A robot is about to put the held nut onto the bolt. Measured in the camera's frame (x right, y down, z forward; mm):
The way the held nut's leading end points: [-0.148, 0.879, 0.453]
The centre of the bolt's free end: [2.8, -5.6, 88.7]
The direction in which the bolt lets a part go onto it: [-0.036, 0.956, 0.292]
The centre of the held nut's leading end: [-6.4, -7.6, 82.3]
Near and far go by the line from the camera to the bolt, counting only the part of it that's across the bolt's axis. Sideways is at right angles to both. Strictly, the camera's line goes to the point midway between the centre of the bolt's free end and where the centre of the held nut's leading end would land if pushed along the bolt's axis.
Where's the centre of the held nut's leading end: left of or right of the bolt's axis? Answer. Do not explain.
Left
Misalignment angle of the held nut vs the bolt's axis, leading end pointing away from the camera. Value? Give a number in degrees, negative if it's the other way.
10.3
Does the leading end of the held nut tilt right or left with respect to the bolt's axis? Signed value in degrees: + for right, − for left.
-6.4
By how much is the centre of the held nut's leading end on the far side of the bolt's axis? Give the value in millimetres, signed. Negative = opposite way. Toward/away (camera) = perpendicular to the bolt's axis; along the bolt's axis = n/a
-5.4
